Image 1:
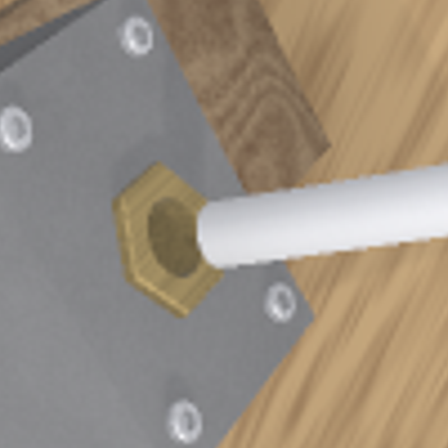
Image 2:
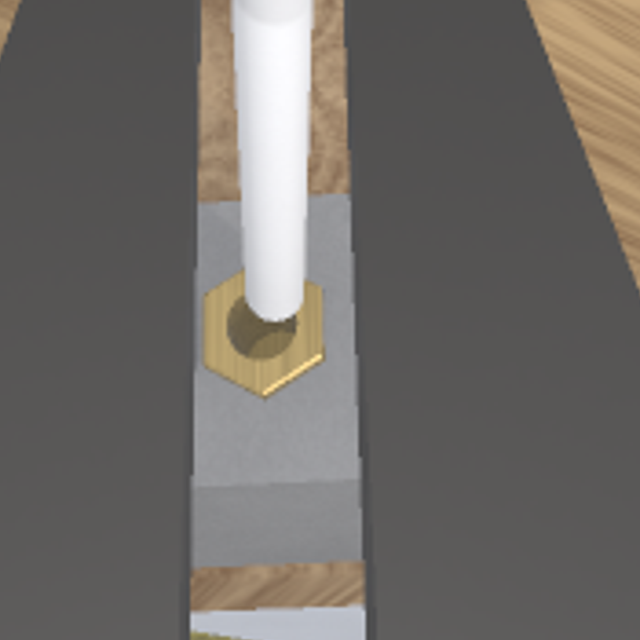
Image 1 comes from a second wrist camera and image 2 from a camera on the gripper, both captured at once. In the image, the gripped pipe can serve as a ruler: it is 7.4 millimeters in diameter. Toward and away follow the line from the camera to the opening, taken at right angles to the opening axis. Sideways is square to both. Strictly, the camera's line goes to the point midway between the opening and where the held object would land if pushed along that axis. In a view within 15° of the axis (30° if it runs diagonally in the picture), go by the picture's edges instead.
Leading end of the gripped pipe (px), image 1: (216, 234)
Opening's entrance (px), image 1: (175, 237)
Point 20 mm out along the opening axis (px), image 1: (304, 192)
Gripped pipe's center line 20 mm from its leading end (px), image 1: (359, 213)
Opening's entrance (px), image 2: (261, 324)
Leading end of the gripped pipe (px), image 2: (274, 291)
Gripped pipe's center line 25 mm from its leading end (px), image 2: (274, 212)
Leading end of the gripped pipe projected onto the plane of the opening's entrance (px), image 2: (278, 301)
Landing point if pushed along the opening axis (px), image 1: (196, 241)
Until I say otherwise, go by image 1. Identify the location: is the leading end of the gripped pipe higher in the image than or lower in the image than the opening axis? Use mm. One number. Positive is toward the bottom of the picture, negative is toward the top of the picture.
1.3
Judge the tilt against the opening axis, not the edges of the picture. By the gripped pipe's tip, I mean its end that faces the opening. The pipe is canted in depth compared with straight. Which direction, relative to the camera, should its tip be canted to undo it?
Away from the camera
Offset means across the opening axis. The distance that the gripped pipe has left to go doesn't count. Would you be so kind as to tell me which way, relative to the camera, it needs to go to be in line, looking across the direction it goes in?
Toward the camera
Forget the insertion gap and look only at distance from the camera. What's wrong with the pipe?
Too far from the camera.
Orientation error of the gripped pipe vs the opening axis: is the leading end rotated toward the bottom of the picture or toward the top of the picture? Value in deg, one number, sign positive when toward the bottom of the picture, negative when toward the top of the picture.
-8
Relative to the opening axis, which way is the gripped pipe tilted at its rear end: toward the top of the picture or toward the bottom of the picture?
Down
